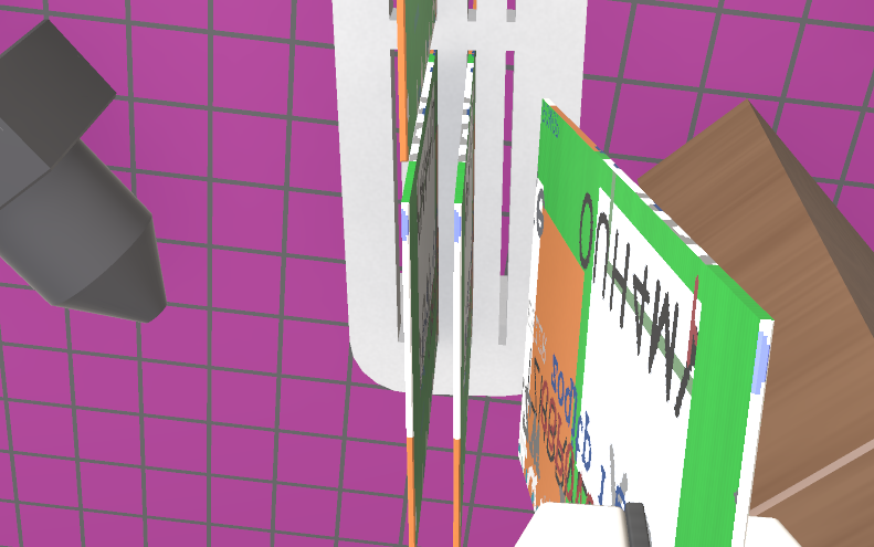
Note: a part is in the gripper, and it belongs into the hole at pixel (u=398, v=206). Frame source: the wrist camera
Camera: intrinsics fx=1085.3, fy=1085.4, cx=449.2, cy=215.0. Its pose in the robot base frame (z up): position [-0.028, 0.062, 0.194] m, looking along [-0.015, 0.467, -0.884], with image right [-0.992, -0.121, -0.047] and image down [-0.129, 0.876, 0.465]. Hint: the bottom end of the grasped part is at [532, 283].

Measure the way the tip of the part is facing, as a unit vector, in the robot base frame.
[0.09, 0.23, -0.97]
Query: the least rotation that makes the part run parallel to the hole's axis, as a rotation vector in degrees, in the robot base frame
[-13, 5, 0]
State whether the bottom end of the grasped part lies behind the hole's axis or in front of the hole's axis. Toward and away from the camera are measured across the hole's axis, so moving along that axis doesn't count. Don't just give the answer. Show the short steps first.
Tip at [532, 283], hole at [398, 206]
Gap along the axis ≈ 25.2 mm
Pushed straight in, it lands at [529, 204]
Its miss has a component of 12.1 px toward the viewer
Scale that way ≈ 5.38 px/mm
Offset = 12.1 / 5.38 = 2.2 mm
Answer: in front
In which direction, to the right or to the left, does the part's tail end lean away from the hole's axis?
right
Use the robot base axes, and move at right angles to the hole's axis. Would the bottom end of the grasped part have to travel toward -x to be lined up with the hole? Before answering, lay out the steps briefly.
Move to the right ≈ -21.6 mm, along [-1.00, -0.06, 0.00]
Move away from the viewer ≈ 2.2 mm, along [-0.06, 1.00, 0.00]
x: -21.6 × -1.0 + 2.2 × -0.06 = 21.5 mm
Answer: no
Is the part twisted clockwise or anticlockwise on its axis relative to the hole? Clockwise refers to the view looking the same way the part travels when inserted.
clockwise
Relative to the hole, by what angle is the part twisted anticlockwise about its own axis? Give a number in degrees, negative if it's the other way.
-3
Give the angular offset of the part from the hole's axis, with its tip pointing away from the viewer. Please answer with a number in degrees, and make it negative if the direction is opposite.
13
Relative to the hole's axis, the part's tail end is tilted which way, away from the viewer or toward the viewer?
toward
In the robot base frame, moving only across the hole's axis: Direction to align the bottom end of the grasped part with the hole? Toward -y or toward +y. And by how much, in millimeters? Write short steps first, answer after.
Move to the right ≈ -21.6 mm, along [-1.00, -0.06, 0.00]
Move away from the viewer ≈ 2.2 mm, along [-0.06, 1.00, 0.00]
y: -21.6 × -0.06 + 2.2 × 1.0 = 3.5 mm
Answer: 3.5 mm +y
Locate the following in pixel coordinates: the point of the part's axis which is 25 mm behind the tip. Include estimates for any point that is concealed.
[562, 350]
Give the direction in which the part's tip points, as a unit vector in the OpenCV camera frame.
[-0.08, -0.26, 0.96]
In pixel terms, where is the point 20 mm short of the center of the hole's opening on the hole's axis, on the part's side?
[386, 267]
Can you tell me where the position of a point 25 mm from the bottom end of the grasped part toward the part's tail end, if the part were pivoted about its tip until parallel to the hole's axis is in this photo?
[536, 388]
